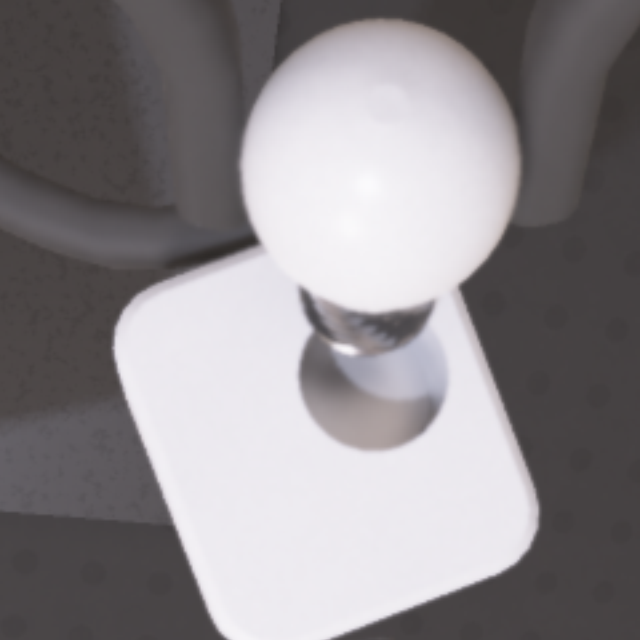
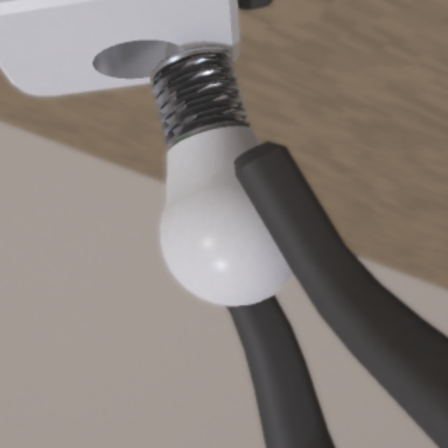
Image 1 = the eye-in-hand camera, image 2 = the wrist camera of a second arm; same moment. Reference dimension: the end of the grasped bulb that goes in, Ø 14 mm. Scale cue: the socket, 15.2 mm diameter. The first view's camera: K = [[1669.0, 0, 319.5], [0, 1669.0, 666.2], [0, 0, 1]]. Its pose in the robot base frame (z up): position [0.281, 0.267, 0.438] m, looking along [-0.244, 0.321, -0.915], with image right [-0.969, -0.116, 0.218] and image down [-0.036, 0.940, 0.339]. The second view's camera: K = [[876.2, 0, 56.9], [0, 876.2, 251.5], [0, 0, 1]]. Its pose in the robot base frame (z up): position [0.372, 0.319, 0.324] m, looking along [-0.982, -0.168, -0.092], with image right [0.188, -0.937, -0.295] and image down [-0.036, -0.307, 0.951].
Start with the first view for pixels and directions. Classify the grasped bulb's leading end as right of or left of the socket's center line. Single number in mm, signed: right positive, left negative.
-0.9

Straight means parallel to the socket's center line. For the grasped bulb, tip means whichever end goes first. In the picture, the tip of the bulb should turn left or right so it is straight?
left

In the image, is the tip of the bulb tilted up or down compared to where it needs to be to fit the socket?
down

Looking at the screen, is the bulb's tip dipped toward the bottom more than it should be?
Yes

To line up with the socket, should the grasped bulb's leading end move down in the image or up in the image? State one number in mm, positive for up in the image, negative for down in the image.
-8.1

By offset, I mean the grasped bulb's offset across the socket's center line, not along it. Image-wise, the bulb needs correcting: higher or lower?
Lower

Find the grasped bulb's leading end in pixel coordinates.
[366, 291]

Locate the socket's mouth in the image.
[373, 375]

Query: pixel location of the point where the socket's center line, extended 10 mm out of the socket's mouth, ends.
[385, 359]

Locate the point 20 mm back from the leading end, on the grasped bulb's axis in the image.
[375, 210]

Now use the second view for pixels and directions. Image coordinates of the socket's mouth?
[139, 60]

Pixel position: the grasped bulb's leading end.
[189, 65]

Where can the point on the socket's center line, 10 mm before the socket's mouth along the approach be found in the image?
[143, 118]

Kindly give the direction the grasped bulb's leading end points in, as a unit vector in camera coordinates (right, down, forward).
[-0.20, -0.95, 0.24]

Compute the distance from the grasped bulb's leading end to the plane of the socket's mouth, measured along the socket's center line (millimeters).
1.1

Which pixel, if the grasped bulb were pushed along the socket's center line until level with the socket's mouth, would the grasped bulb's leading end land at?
[189, 58]

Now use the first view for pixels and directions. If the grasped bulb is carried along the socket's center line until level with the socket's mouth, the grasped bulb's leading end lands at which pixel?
[365, 293]
